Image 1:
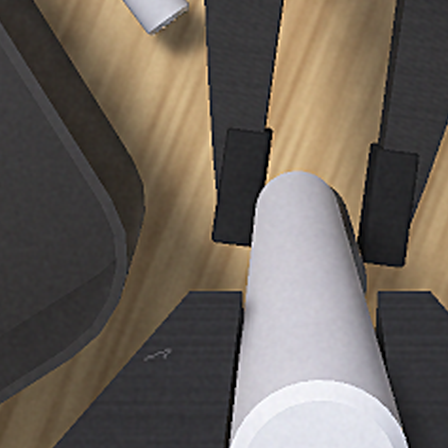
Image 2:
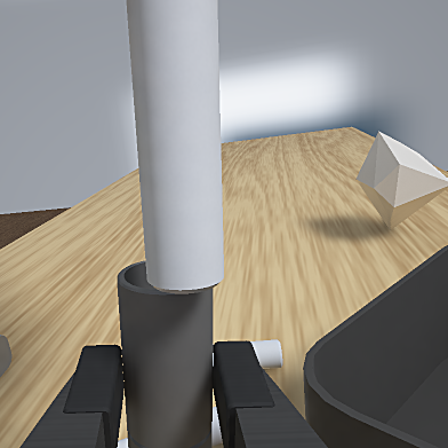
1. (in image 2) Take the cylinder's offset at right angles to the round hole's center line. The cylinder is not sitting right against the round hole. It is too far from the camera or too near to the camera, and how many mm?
Too near to the camera, by 13.0 mm.
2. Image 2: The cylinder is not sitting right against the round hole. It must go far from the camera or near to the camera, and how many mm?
Far from the camera, by 13.0 mm.
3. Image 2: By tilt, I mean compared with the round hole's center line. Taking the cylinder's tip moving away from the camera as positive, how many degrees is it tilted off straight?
-3°
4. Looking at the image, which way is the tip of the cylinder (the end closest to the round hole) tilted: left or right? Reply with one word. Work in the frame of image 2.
right
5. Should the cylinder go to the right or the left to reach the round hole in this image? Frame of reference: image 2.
The left
